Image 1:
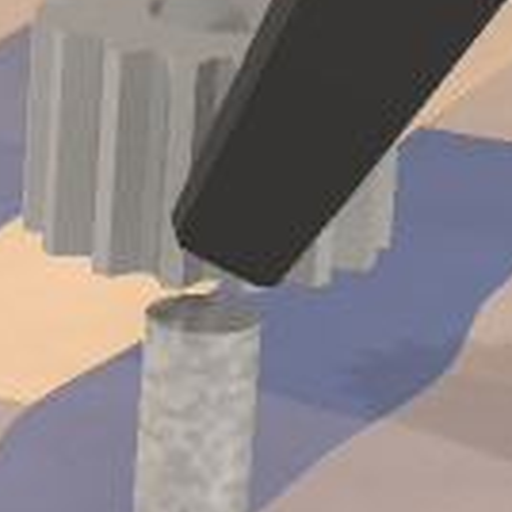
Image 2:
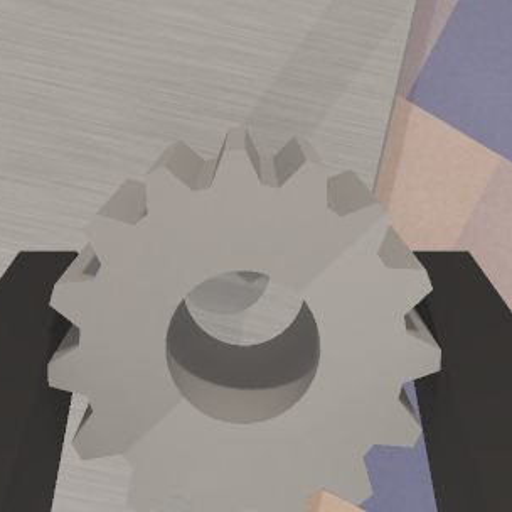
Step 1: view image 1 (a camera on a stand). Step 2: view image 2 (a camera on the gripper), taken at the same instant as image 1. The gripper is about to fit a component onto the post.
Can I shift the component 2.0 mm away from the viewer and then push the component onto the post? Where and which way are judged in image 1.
Not yet. That move goes the wrong way. Shift the component 2.0 mm toward the viewer. Then guide it straight on.
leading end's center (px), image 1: (205, 229)
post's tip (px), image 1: (203, 314)
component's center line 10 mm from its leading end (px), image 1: (213, 110)
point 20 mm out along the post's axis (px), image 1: (220, 74)
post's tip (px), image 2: (223, 268)
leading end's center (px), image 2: (243, 284)
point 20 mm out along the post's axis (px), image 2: (218, 330)
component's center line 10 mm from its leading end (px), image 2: (243, 315)
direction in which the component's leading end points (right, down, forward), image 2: [0.00, -0.05, 1.00]
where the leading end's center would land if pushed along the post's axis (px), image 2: (243, 268)
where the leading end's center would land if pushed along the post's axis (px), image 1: (200, 305)
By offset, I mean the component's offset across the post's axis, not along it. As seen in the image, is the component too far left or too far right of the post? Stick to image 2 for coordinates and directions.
Too far right
